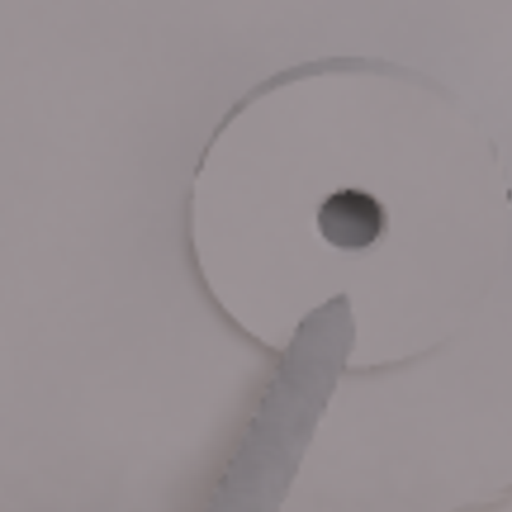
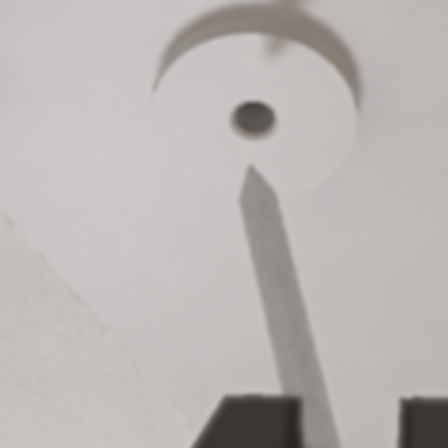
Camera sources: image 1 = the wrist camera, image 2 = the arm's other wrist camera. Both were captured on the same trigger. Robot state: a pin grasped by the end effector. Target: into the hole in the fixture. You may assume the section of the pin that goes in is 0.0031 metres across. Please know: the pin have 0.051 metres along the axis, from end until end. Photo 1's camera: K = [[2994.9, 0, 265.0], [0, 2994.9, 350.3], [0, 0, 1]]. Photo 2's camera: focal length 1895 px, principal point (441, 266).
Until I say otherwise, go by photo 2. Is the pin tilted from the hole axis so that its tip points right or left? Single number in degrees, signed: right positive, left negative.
-10

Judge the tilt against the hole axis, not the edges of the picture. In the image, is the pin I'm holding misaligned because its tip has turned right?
No

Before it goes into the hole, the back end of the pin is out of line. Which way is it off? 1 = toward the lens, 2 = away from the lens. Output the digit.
1

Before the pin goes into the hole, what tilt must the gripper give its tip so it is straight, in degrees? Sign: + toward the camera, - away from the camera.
+4°

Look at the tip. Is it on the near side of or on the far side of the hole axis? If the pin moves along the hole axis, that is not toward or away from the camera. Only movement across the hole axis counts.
Near side

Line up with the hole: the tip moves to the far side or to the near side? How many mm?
Far side, 1 mm
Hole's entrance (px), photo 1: (349, 222)
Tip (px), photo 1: (345, 296)
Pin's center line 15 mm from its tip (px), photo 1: (282, 427)
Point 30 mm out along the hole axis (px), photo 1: (330, 467)
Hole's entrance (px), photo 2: (254, 120)
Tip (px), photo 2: (250, 167)
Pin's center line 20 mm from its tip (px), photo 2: (286, 316)
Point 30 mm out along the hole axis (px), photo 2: (239, 356)
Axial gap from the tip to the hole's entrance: 8 mm
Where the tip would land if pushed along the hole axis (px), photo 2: (253, 111)
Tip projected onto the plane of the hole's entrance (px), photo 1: (349, 239)
